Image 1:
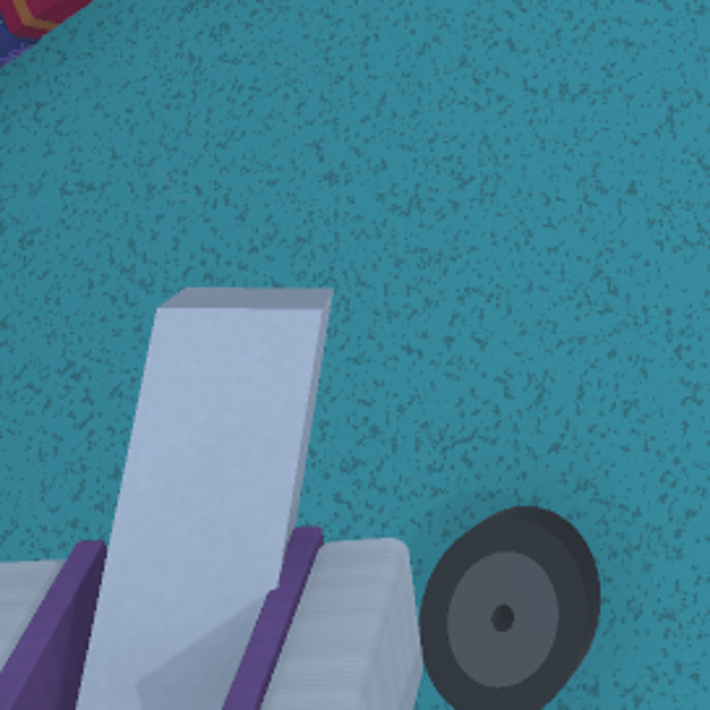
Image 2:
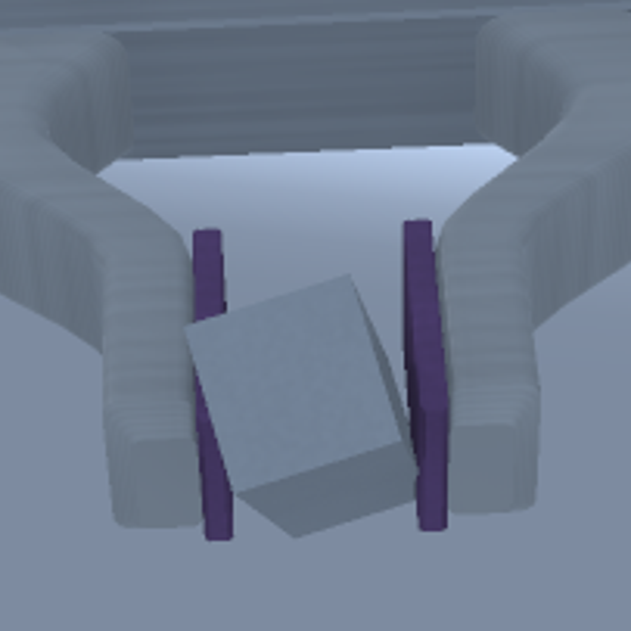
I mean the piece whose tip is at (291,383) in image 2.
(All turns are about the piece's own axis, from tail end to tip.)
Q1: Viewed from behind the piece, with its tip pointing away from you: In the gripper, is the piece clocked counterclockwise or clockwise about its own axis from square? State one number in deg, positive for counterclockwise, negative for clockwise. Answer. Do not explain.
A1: -14

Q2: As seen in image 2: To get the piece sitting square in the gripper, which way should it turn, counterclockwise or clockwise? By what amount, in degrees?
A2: Clockwise, 14°

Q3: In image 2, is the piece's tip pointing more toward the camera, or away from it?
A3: Toward

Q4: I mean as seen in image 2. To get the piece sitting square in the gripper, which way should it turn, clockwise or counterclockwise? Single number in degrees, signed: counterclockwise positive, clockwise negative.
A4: -14

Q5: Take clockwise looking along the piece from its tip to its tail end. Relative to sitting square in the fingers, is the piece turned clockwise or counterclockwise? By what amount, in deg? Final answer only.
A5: Counterclockwise, 14°
